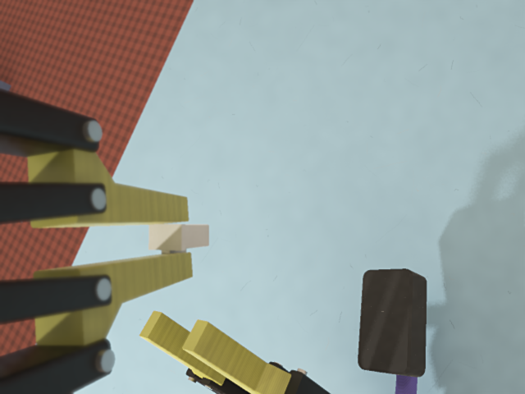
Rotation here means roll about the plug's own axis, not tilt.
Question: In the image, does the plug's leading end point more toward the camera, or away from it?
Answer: Away

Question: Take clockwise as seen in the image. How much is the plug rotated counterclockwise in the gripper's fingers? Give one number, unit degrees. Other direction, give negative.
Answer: -5

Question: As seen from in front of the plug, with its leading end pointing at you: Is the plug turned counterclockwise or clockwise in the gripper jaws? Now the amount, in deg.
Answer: 5° counterclockwise
